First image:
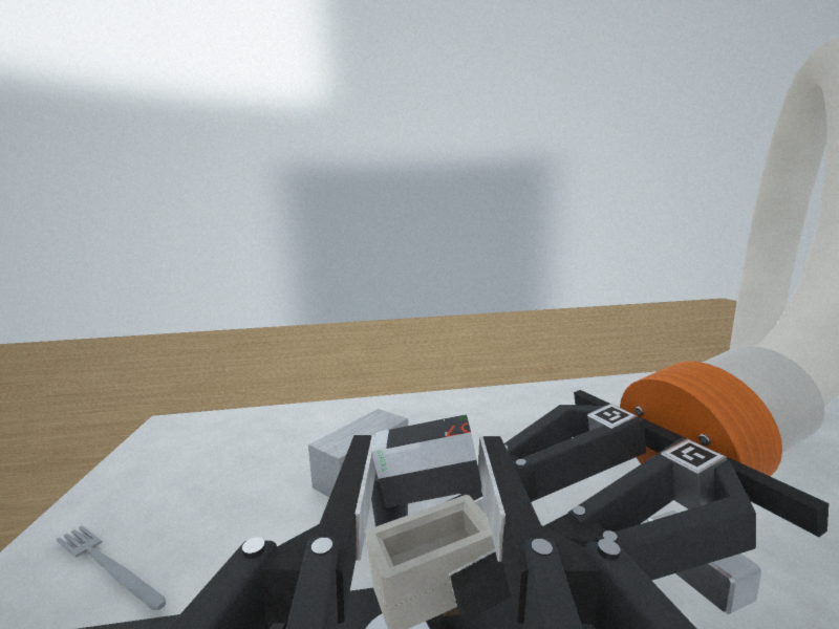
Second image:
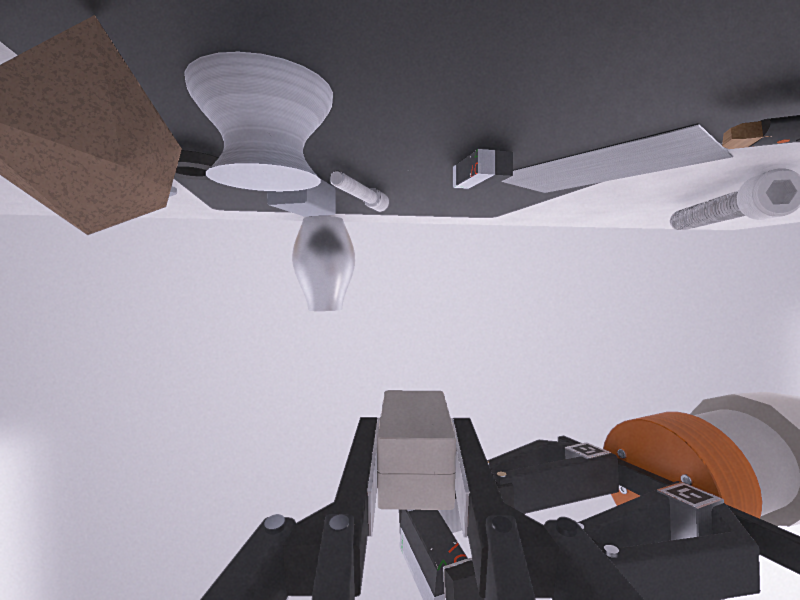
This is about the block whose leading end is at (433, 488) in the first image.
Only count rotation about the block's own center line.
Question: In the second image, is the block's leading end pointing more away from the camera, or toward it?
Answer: toward
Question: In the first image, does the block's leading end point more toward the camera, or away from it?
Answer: away
